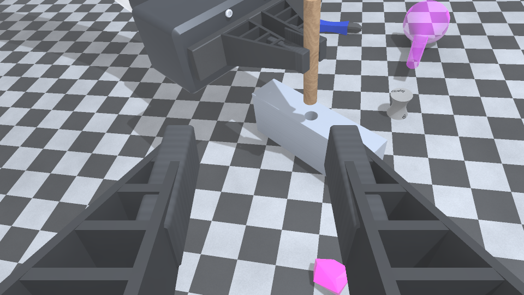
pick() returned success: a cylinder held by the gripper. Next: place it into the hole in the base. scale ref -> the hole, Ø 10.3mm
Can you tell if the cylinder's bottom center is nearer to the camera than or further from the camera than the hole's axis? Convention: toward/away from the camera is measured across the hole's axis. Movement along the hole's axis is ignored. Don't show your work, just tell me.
Nearer
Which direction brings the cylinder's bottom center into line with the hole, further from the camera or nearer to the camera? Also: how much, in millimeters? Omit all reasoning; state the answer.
Further, 6.0 mm
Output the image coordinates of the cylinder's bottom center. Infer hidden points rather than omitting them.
(310, 100)
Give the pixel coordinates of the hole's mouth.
(311, 115)
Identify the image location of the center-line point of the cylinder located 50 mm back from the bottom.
(311, 38)
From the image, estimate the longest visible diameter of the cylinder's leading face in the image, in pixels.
13 px
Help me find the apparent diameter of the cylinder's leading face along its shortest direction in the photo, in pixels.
9 px
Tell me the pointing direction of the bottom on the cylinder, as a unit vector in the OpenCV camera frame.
[0.09, 0.63, 0.77]
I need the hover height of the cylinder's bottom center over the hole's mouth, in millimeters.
20.2 mm
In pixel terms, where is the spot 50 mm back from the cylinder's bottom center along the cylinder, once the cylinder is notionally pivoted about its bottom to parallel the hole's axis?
(310, 36)
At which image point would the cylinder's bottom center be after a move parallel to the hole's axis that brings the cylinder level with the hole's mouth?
(310, 121)
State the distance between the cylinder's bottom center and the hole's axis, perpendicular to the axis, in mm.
6.0 mm
